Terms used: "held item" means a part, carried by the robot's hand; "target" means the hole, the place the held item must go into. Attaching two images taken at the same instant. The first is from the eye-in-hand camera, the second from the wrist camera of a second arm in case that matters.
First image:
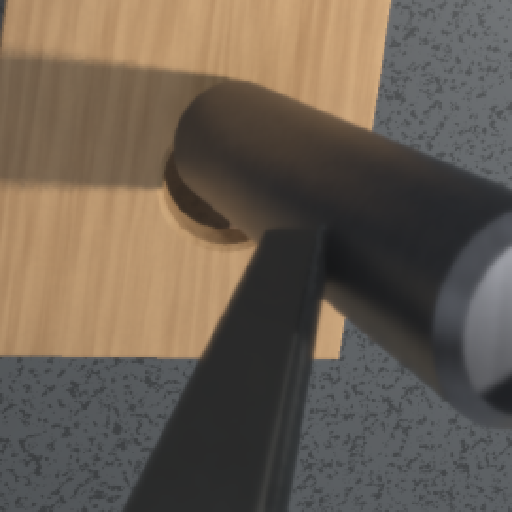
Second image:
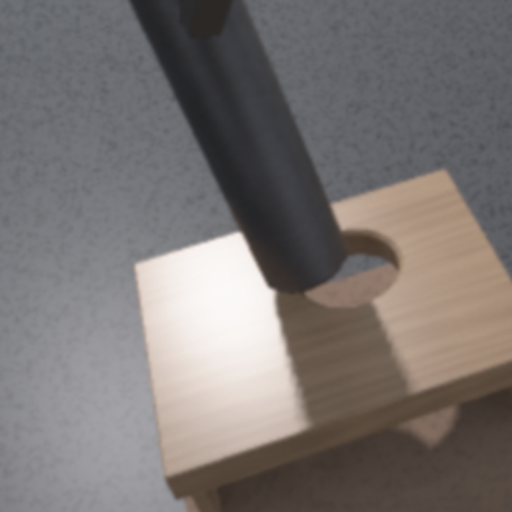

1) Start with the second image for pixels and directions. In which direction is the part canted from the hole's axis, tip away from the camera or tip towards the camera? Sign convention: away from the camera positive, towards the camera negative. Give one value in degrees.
-15

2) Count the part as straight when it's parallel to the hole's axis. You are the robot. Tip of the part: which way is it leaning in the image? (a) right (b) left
a

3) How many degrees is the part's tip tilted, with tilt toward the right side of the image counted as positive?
8°

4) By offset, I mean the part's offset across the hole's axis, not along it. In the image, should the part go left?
No

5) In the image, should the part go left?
No

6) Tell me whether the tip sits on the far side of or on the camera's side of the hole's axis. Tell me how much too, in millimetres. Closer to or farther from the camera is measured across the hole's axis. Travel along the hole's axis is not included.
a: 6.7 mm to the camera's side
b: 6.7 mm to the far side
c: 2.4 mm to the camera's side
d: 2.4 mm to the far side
c

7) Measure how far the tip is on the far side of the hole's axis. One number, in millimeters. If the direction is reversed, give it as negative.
-2.4

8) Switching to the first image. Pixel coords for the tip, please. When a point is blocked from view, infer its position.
[229, 138]

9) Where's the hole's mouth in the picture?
[232, 181]

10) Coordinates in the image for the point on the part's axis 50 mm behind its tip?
[356, 214]

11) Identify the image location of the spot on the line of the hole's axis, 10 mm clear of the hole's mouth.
[234, 202]

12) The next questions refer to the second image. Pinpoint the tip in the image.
[310, 271]

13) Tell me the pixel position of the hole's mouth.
[348, 266]

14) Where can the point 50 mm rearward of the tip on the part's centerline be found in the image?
[217, 67]

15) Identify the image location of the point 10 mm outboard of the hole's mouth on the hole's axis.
[340, 235]

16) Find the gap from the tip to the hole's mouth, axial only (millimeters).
3.8 mm

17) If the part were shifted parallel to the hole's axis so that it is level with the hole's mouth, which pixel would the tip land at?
[313, 283]

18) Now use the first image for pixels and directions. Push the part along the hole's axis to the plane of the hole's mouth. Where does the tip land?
[229, 131]

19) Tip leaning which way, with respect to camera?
Away from the camera.

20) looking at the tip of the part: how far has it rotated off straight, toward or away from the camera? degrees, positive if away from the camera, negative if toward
+4°

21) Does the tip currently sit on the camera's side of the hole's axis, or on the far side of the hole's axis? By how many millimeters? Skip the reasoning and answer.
camera's side, 8.9 mm

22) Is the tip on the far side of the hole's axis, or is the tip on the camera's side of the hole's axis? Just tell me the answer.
camera's side
